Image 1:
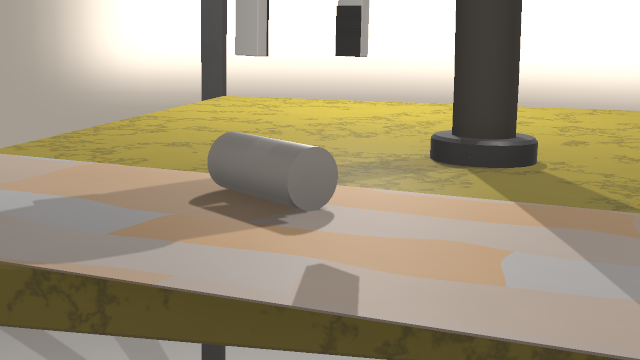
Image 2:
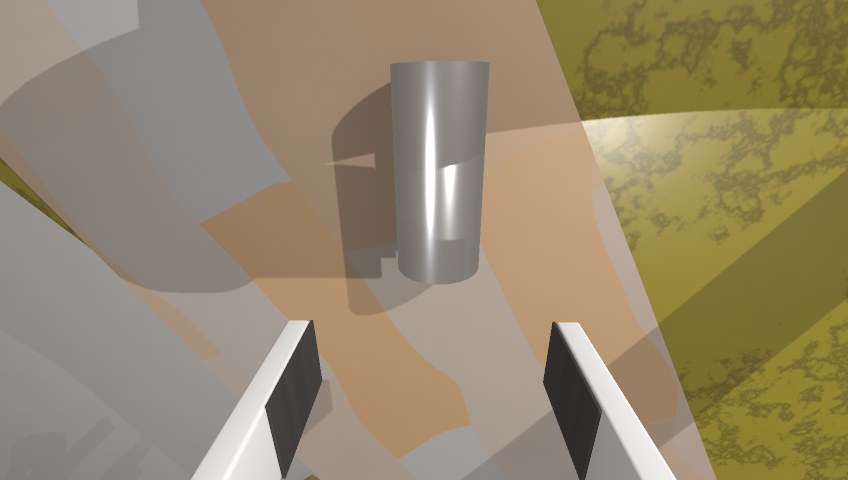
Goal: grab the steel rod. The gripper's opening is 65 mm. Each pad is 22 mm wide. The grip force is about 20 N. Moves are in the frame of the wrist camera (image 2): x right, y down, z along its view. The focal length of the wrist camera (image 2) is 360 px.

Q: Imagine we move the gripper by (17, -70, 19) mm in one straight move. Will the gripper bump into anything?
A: No

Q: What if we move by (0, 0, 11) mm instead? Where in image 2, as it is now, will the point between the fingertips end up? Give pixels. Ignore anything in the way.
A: (431, 341)

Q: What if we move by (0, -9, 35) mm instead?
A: (429, 299)

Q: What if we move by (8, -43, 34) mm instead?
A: (452, 211)

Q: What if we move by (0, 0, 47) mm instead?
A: (430, 316)

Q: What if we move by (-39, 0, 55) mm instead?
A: (340, 312)

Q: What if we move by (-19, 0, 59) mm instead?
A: (385, 311)

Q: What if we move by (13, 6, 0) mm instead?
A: (478, 374)
